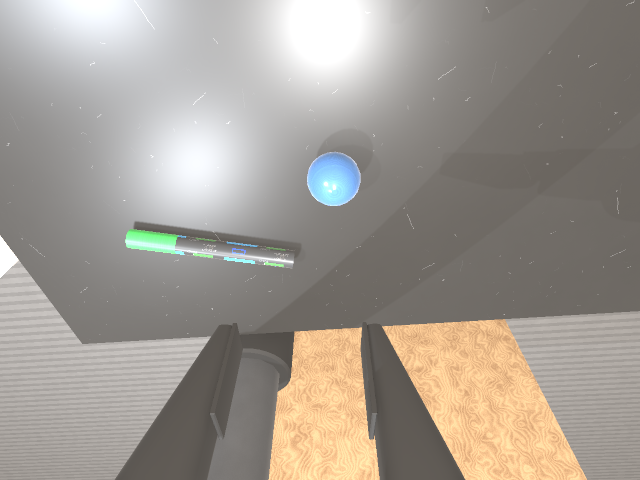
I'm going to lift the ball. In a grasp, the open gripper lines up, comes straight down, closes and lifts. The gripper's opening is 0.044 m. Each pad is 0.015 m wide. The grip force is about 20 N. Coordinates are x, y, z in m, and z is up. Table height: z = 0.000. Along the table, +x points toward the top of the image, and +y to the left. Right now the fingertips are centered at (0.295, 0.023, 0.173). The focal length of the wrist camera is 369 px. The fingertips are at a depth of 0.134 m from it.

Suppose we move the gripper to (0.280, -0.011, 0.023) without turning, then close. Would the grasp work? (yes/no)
no
